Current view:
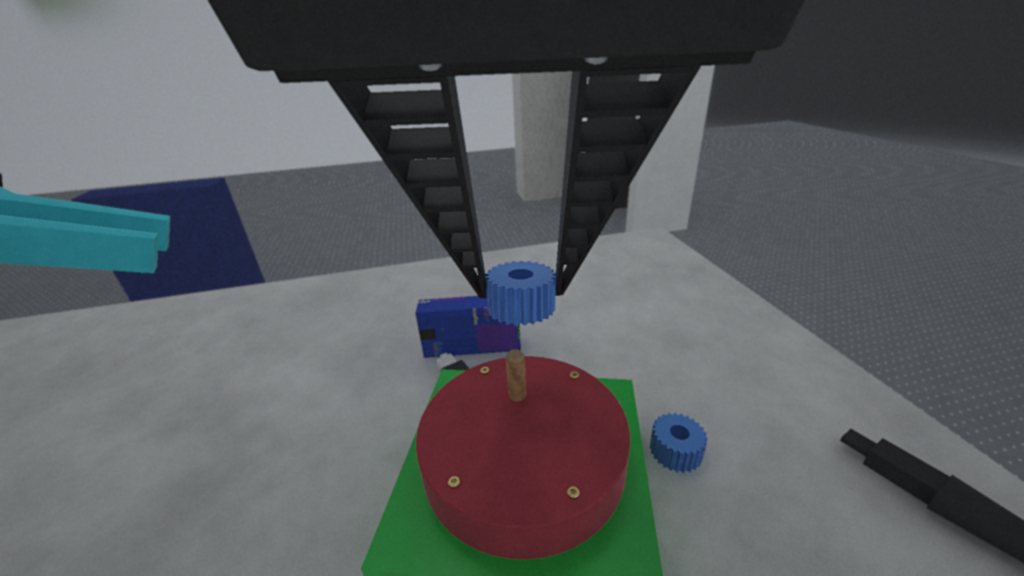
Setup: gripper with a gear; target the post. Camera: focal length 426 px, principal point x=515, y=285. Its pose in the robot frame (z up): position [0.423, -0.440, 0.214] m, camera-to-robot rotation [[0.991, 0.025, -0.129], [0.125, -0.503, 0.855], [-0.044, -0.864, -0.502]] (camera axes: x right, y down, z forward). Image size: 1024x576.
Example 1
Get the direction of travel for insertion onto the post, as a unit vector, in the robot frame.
[0.00, 0.00, -1.00]
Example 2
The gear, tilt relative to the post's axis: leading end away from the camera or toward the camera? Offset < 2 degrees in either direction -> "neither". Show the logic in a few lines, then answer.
If it were straight, the gear would be seen about 57° from end-on
It's seen about 61° from end-on
Its upper end leans 61 - 57 = 4° away from the camera, so its leading end points toward the camera
So: Toward
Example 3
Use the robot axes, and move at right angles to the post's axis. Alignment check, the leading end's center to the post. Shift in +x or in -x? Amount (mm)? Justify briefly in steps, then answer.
Move right ≈ -3.8 mm, along [0.99, 0.15, 0.00]
Move away from the camera ≈ -0.4 mm, along [-0.15, 0.99, 0.00]
x: -3.8 × 0.99 + -0.4 × -0.15 = -3.7 mm
So: -x, 3.7 mm
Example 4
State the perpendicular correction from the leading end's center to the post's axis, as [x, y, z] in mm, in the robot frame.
[-3.7, -0.9, 0.0]
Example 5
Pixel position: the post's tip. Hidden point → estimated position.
x=515, y=353
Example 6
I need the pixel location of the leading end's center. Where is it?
x=521, y=307
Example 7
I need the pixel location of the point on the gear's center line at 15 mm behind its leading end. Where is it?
x=520, y=276
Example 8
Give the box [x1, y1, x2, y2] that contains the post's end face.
[508, 349, 522, 358]
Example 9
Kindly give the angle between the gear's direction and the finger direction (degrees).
32 degrees
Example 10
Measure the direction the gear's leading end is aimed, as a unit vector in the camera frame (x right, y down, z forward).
[0.02, 0.90, 0.43]
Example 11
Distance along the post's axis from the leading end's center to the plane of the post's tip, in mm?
24.9 mm
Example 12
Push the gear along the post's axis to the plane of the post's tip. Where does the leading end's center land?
x=523, y=353
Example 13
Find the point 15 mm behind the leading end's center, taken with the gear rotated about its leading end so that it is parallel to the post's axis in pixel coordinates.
x=519, y=277
